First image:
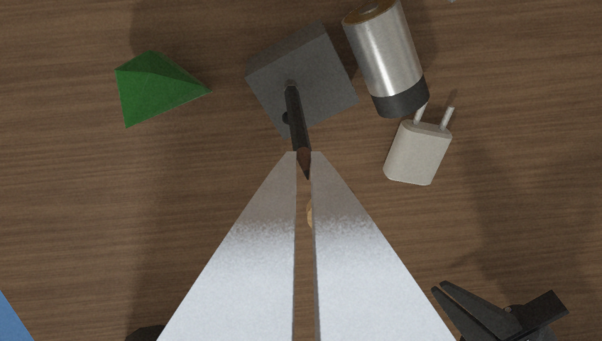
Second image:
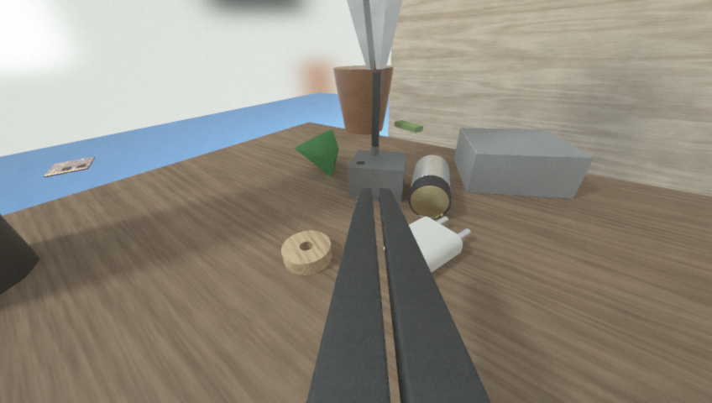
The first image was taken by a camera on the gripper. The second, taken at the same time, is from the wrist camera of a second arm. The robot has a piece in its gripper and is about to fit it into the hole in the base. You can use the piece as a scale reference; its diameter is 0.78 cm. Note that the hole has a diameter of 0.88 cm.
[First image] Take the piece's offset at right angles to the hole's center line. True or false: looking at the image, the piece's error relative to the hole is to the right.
True
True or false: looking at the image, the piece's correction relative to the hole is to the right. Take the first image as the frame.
False
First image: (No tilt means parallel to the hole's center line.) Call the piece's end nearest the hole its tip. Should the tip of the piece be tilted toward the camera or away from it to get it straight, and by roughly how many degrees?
Away from the camera, 2°
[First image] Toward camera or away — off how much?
20.6 mm toward the camera.
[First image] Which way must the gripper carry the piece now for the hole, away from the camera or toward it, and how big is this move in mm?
Away from the camera, 20.6 mm.
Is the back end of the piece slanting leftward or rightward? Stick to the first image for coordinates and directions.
It slants rightward.
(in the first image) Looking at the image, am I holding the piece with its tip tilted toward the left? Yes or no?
Yes
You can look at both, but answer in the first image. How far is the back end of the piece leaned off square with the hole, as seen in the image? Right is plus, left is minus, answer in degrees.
2°
